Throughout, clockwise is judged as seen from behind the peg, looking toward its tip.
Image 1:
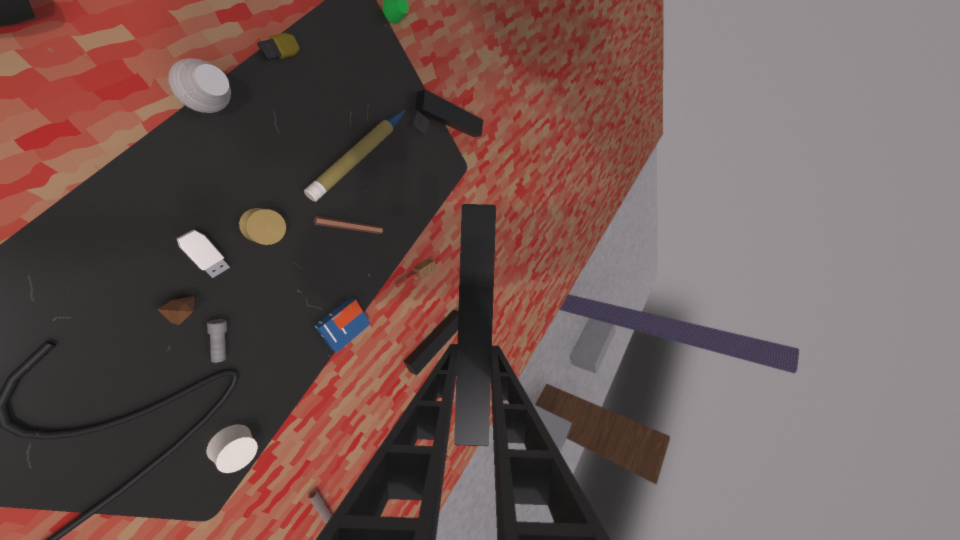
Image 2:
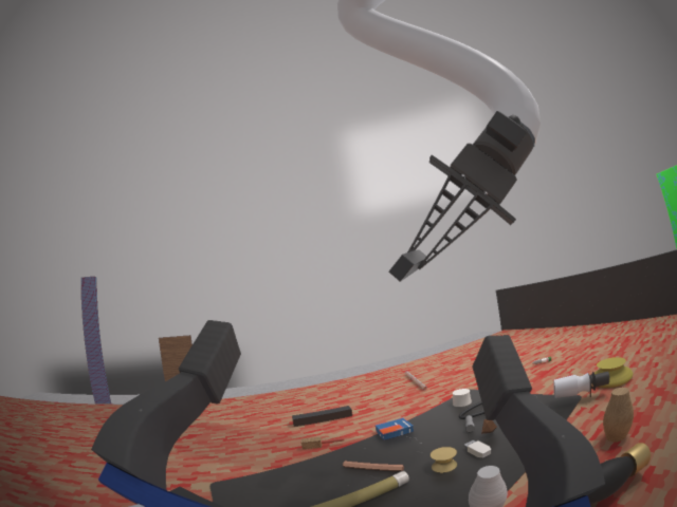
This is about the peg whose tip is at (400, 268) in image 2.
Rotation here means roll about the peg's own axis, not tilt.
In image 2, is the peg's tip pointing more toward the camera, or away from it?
Toward
